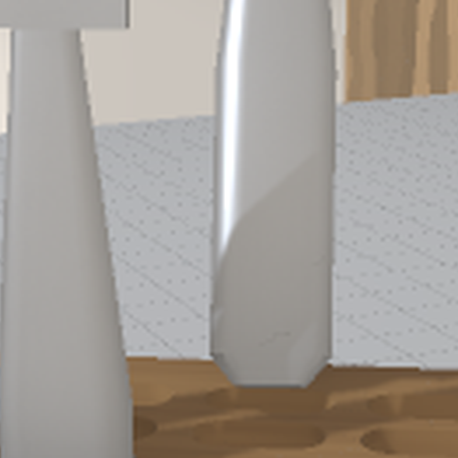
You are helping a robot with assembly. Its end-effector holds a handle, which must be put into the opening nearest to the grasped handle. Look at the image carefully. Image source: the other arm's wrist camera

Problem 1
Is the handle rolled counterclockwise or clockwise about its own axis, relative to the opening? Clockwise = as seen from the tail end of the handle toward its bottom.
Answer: Counterclockwise
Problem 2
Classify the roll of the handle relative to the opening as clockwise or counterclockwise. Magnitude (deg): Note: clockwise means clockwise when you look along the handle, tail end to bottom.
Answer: 12° counterclockwise
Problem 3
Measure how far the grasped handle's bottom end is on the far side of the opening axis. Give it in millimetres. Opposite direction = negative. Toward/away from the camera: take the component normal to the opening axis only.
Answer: 1.8
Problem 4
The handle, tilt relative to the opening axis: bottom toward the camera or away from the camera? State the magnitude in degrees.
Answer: 26° toward
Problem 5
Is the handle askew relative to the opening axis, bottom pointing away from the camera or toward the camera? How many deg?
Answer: 26° toward
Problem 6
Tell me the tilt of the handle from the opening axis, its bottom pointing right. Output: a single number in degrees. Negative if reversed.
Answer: -1
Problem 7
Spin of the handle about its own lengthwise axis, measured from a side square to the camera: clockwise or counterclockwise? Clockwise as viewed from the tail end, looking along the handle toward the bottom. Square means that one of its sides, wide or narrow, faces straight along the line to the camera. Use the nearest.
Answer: Counterclockwise
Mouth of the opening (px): (268, 399)
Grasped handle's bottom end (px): (269, 386)
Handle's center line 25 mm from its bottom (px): (273, 203)
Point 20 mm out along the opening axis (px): (270, 255)
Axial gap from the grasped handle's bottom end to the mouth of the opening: 1.3 mm
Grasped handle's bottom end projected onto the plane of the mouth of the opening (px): (269, 395)
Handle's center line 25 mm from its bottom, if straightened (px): (271, 203)
